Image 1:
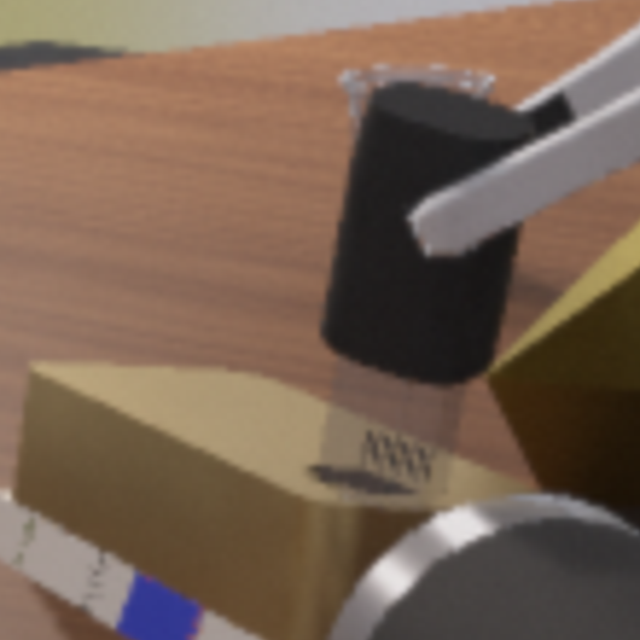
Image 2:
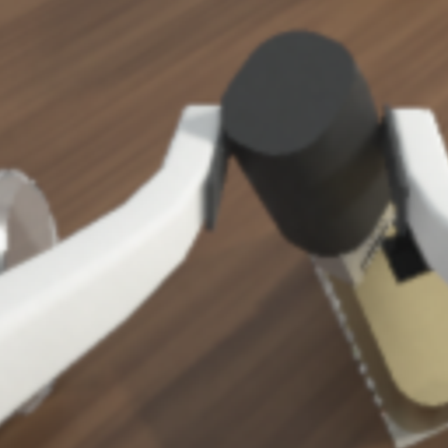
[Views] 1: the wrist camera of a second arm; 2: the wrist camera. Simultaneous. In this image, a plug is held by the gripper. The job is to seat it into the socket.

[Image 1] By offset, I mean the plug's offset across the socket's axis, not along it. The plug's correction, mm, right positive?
-2 mm
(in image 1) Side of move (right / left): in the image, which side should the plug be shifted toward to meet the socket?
Left
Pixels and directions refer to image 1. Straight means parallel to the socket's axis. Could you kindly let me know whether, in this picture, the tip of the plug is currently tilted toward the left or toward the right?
The tip is tilted toward the left.
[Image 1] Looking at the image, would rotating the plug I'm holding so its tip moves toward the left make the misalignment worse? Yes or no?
Yes
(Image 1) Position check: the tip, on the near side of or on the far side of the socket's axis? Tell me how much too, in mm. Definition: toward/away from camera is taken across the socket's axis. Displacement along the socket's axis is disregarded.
Near side, 10 mm
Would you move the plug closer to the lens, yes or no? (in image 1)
No
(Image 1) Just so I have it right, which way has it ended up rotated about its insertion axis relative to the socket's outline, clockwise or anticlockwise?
Anticlockwise
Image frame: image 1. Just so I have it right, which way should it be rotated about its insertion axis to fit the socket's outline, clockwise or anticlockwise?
Clockwise
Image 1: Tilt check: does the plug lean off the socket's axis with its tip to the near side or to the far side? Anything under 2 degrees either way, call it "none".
Far side
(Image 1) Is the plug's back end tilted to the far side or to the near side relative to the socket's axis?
Near side
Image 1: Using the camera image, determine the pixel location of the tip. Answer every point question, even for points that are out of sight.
(380, 486)
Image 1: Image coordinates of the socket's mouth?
(362, 480)
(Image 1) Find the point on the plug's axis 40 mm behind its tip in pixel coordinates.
(451, 115)
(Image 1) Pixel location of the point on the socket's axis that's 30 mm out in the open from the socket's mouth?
(404, 198)
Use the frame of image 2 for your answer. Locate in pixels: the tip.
(357, 243)
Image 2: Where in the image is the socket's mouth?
(424, 247)
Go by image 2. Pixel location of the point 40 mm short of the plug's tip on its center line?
(288, 91)
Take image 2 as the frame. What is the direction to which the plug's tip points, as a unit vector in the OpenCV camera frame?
[0.23, 0.60, 0.77]
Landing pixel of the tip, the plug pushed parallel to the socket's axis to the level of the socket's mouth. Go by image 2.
(356, 247)
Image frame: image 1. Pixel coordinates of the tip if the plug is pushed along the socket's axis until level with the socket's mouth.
(378, 500)
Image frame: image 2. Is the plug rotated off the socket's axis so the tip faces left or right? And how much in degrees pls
Right, 14 degrees
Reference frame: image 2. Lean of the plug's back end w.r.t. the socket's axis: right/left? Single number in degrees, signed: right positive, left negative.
-14
